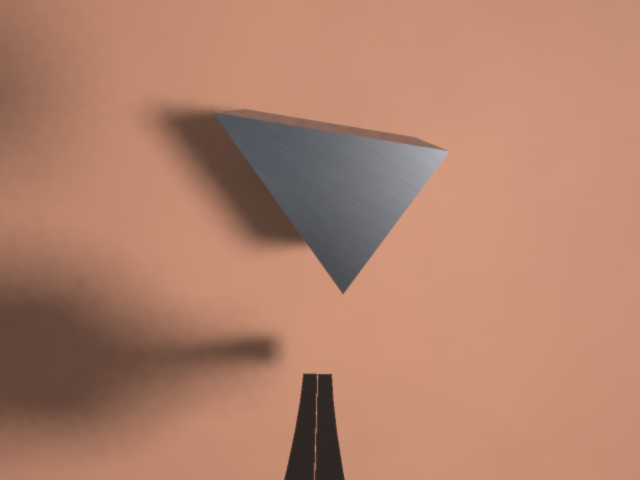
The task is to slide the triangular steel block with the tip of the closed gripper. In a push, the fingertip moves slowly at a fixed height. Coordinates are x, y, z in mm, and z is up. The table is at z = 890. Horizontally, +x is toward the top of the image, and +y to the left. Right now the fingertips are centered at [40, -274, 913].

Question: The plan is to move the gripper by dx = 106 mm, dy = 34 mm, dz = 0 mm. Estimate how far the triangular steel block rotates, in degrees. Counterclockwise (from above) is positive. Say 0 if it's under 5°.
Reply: 0

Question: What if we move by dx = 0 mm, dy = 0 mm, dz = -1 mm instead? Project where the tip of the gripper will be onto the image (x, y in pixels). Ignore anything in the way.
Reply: [317, 384]

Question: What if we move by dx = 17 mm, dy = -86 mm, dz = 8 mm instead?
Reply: [601, 361]
